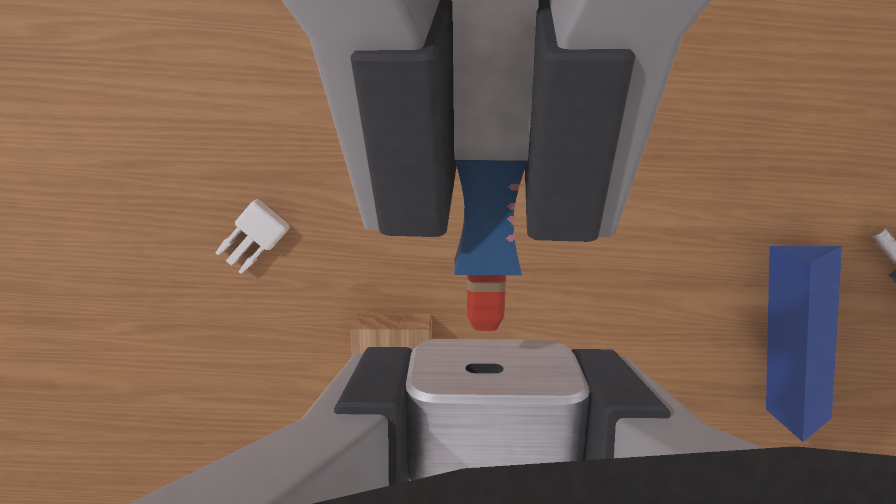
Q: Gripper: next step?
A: It's lined up and straight, so guide it straight in.
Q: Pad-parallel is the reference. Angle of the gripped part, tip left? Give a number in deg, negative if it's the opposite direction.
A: 0
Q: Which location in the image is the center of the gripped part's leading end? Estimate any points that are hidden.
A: (485, 328)
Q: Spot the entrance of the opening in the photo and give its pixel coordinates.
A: (484, 368)
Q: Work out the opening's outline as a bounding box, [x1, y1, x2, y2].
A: [465, 363, 503, 373]
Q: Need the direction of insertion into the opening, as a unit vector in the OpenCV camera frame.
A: [0.00, 0.95, 0.30]
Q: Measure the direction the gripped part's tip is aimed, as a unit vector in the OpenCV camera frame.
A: [0.00, 0.95, 0.30]
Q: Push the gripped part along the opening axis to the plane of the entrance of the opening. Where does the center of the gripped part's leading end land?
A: (484, 368)
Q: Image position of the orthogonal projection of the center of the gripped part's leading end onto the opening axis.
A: (485, 328)
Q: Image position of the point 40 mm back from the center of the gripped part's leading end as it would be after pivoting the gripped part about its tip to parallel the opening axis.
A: (493, 36)
